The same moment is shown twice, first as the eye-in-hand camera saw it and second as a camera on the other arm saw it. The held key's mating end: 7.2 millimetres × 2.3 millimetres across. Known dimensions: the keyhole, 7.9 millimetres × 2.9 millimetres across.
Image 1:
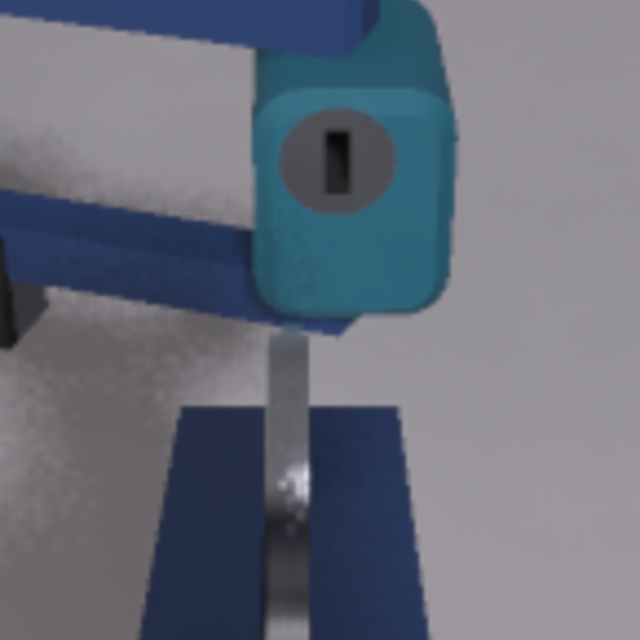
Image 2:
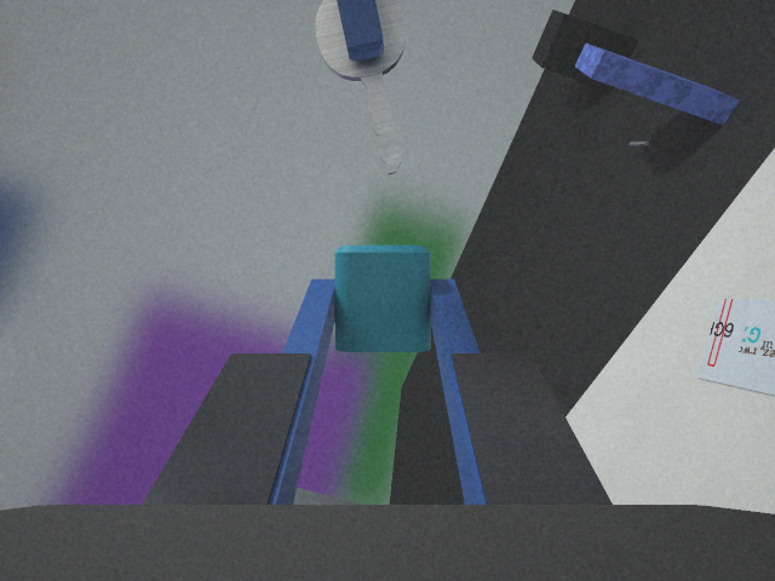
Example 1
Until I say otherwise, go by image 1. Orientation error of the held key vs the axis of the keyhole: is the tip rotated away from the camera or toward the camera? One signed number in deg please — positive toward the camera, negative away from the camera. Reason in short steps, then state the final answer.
If it were straight, the held key would be seen about 31° from end-on
It's seen about 18° from end-on
Its back end leans 31 - 18 = 13° toward the camera, so its tip points away from the camera
Answer: -13
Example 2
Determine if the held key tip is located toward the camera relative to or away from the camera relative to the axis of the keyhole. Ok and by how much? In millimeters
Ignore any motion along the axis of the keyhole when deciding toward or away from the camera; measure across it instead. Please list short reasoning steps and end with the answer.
Image 1: tip at [292, 334], keyhole at [337, 162]
Image 2: tip at [391, 173], keyhole at [361, 246]
Let g be the gap along the axis, d the offset away from image 1's camera, and s the offset to the right in image 1
s ≈ -5.8 mm
In image 1 it looks 17.6 mm out along the axis: 0.43 g + 0.9 d + 0.03 s = 17.6
In image 2 it looks 21.7 mm out along the axis: 1.0 g - 0.03 s = 21.7
Solving: g = 21.5 mm, d = 9.5 mm
Answer: Away, 9.5 mm
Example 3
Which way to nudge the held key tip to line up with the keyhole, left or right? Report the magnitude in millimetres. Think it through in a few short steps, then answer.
Tip at [292, 334], keyhole at [337, 162]
Gap along the axis ≈ 21.5 mm
Pushed straight in, it lands at [290, 238]
Its miss has a component of 51.1 px left
Scale that way ≈ 8.74 px/mm
Offset = 51.1 / 8.74 = 5.8 mm
Answer: Right, 5.8 mm
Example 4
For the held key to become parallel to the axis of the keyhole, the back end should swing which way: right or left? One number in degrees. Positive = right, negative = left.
0
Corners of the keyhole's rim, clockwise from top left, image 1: [324, 130], [351, 129], [350, 193], [324, 193]
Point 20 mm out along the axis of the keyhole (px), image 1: [344, 247]
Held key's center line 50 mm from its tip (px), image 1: [287, 534]
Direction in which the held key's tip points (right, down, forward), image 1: [0.00, -0.39, 0.92]
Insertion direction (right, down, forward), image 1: [-0.02, -0.59, 0.81]
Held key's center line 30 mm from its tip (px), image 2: [369, 72]
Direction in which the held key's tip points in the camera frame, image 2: [0.22, 0.97, 0.08]
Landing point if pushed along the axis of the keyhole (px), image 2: [391, 245]
